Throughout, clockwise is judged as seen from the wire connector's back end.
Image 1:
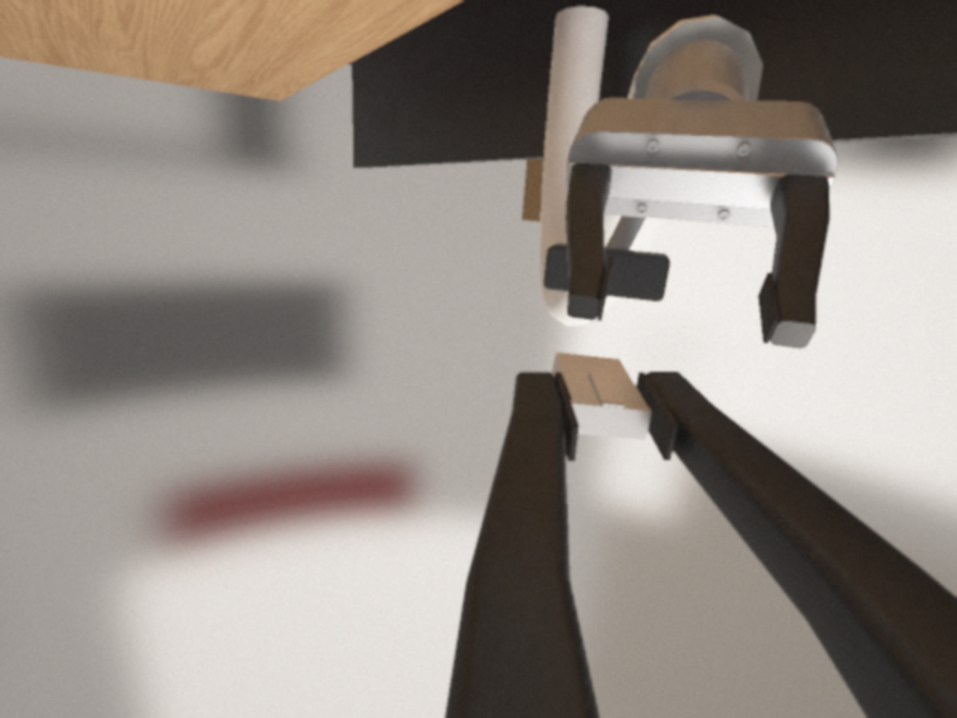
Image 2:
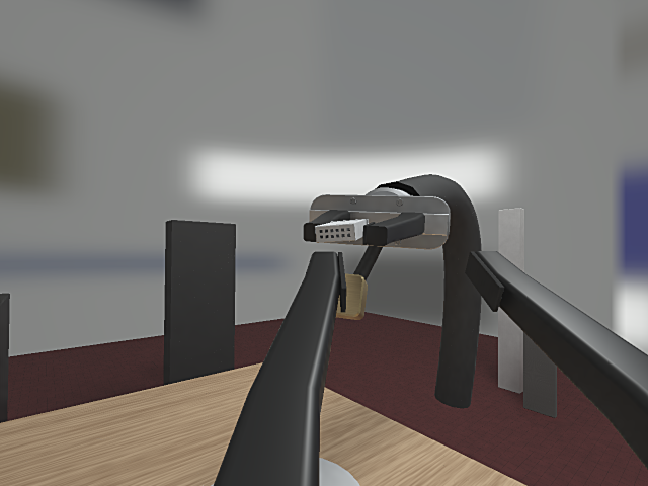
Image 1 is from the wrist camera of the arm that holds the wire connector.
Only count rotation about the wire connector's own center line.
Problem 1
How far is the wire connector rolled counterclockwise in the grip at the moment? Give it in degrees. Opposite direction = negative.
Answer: -7
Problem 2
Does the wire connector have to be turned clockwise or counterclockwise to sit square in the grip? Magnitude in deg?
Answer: counterclockwise, 7°
